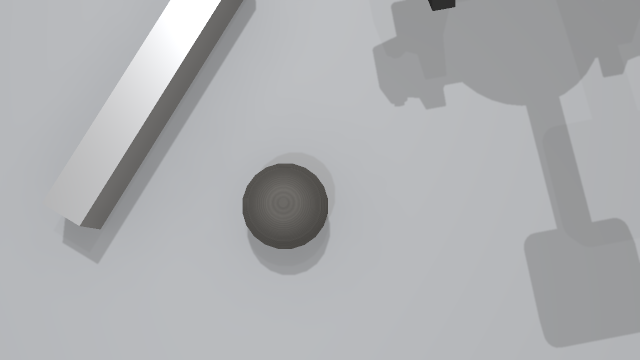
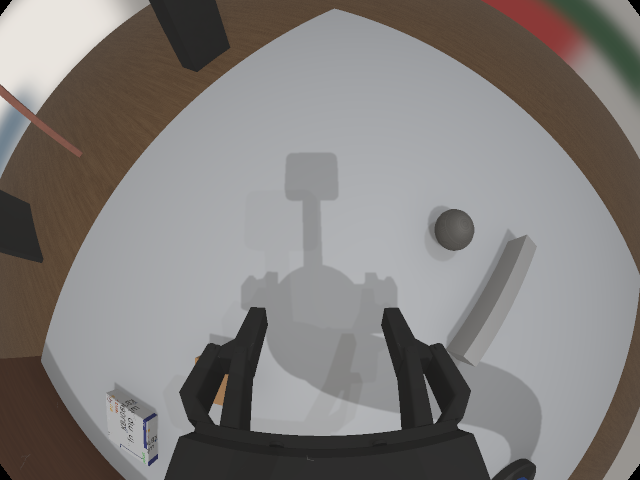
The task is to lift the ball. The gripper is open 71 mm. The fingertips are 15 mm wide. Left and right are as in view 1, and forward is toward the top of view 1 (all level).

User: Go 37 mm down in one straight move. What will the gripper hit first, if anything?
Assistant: Nothing
